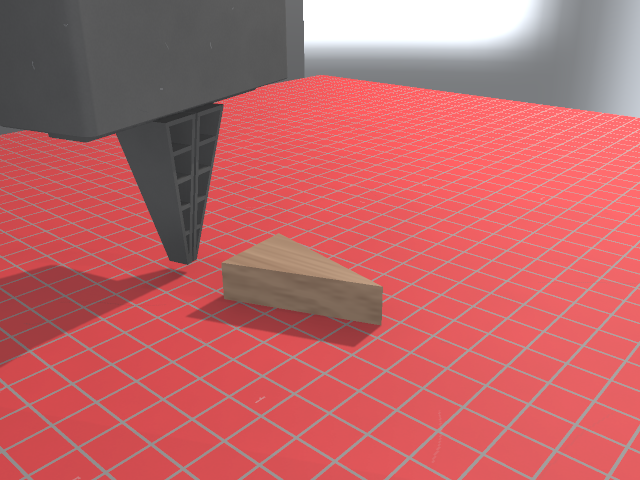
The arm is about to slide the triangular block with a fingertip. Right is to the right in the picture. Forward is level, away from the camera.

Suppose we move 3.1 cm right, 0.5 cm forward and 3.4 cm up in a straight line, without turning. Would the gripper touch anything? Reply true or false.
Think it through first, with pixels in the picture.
Path of the gripper's tip: (183, 259) to (237, 198)
Height above the table: 0.6 cm to 4.0 cm
Nothing is in the way.
Answer: false
